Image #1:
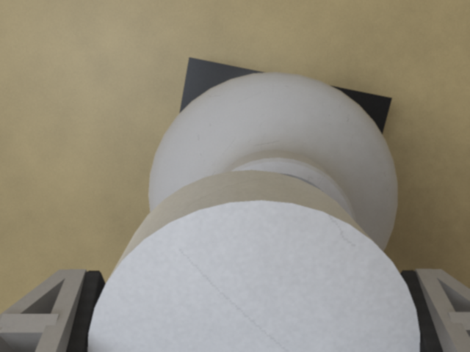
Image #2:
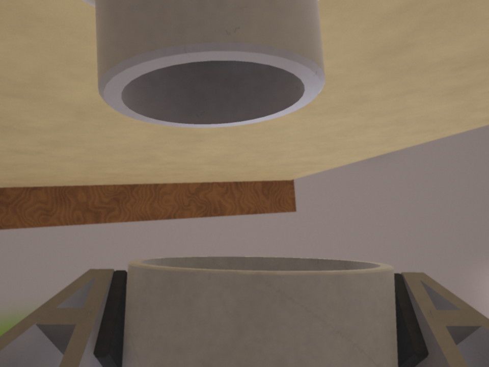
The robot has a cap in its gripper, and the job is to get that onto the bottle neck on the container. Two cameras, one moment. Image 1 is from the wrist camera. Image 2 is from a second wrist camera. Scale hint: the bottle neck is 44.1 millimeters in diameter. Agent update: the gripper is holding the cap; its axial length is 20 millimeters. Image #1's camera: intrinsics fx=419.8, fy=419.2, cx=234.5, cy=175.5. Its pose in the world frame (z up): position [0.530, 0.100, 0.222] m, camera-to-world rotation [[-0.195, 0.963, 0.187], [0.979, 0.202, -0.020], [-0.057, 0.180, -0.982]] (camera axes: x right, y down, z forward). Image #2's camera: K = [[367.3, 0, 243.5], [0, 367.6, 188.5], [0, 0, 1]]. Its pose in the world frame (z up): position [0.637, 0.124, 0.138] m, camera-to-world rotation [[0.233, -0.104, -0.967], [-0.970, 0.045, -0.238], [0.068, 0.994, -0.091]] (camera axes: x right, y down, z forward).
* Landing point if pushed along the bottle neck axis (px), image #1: (251, 238)
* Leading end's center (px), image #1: (247, 293)
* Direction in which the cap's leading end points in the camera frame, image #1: [-0.03, -0.23, 0.97]
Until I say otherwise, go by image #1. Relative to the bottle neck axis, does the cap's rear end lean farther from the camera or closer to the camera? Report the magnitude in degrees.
Farther, 3°
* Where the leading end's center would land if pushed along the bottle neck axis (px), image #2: (247, 98)
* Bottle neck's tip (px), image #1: (275, 239)
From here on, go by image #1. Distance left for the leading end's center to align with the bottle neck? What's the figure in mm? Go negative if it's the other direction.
-6.6
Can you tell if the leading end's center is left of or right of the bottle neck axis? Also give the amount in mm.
Left, 6.6 mm
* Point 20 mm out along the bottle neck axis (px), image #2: (221, 198)
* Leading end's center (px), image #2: (258, 261)
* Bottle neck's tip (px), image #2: (214, 100)
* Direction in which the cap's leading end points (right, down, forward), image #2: [0.01, -0.99, 0.14]
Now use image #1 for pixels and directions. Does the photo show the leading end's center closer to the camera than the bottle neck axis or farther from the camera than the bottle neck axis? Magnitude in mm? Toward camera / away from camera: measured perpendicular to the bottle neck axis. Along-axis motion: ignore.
Closer, 0.4 mm
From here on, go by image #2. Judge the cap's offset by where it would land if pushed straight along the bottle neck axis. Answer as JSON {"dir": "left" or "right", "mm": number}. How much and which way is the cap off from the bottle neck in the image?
{"dir": "right", "mm": 6.6}
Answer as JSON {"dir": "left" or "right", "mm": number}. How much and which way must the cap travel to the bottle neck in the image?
{"dir": "left", "mm": 6.6}
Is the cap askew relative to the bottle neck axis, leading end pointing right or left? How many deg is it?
Right, 5°
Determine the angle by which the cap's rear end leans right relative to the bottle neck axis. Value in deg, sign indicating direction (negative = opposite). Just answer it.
-5
